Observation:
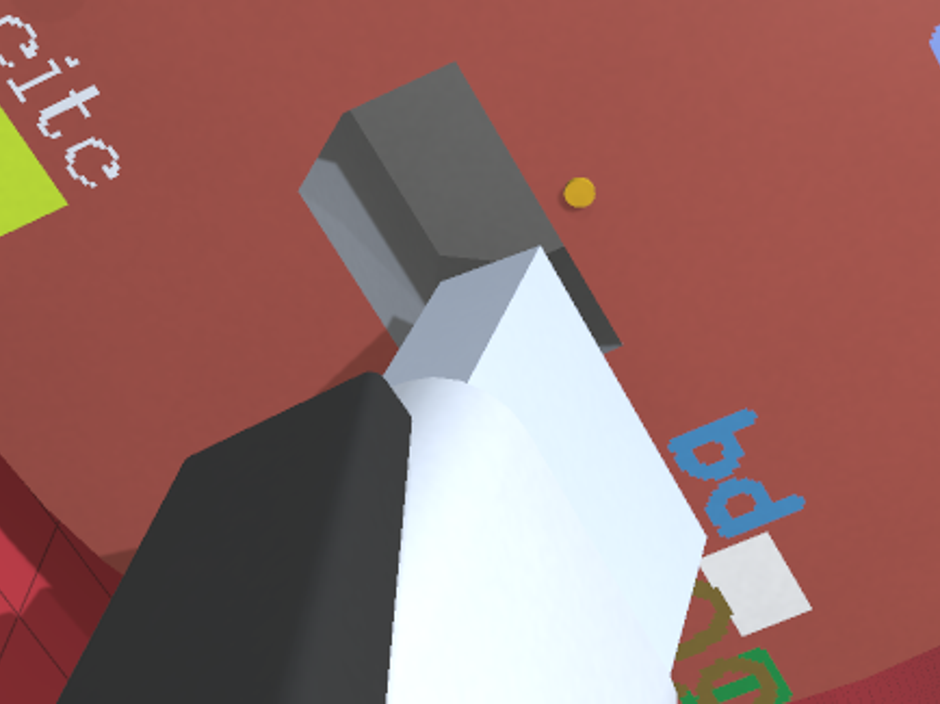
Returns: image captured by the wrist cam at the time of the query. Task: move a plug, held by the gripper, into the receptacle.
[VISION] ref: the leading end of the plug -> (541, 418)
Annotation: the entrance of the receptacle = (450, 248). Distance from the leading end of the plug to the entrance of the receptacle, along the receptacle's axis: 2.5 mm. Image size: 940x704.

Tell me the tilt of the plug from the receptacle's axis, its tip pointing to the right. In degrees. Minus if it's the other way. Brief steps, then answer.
Tip at (541, 418)
20 mm back along its center line: (444, 637)
If it were straight, that would be at (532, 650)
The difference has a component of 89.2 px to the left
At about 17.92 px/mm, that's 89.2 / 17.92 = 5.0 mm
Its rear end leans asin(5.0 / 20) = 14° that way, so its tip points to the right
Final answer: 14
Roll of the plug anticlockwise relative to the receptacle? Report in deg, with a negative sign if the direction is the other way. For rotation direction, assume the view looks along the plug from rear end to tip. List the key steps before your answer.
Across its tip, its midline runs from (458, 274) to (623, 557)
Matched to the receptacle, that would run from (463, 272) to (617, 559)
So it's rolled about 2° anticlockwise
Final answer: 2
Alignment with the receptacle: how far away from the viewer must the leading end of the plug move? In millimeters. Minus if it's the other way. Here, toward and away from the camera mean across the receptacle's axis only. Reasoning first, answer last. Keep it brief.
Tip at (541, 418), receptacle at (450, 248)
Gap along the axis ≈ 2.5 mm
Pushed straight in, it lands at (542, 394)
Its miss has a component of 137.4 px away from the viewer
Scale that way ≈ 12.65 px/mm
Offset = 137.4 / 12.65 = 10.9 mm
Final answer: -10.9
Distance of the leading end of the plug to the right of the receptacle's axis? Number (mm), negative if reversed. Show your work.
Tip at (541, 418), receptacle at (450, 248)
Gap along the axis ≈ 2.5 mm
Pushed straight in, it lands at (542, 394)
Its miss has a component of 104.9 px to the right
Scale that way ≈ 14.82 px/mm
Offset = 104.9 / 14.82 = 7.1 mm
Final answer: 7.1
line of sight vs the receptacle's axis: 33 degrees
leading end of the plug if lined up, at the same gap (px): (447, 269)
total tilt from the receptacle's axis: 14 degrees
